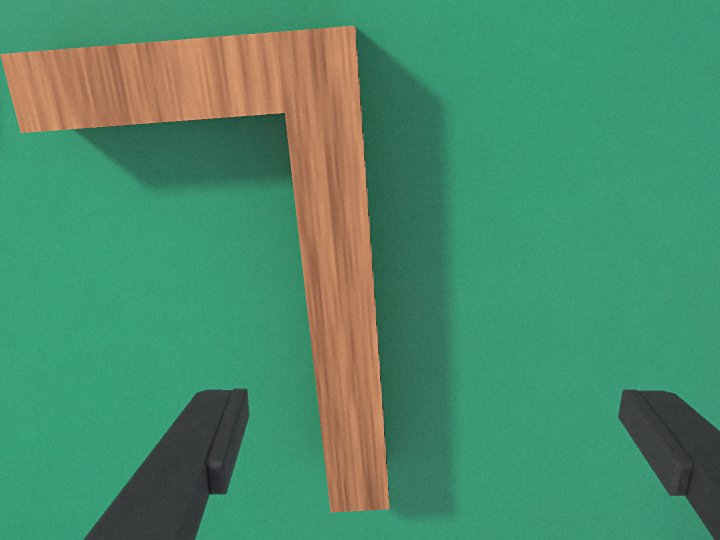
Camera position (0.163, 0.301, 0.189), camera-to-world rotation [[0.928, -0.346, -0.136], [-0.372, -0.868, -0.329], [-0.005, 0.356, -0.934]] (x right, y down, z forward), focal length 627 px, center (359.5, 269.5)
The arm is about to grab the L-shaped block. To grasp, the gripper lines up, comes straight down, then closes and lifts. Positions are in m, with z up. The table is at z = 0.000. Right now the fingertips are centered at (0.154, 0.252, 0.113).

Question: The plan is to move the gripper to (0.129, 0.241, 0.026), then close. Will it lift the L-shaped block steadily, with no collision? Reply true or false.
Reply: false
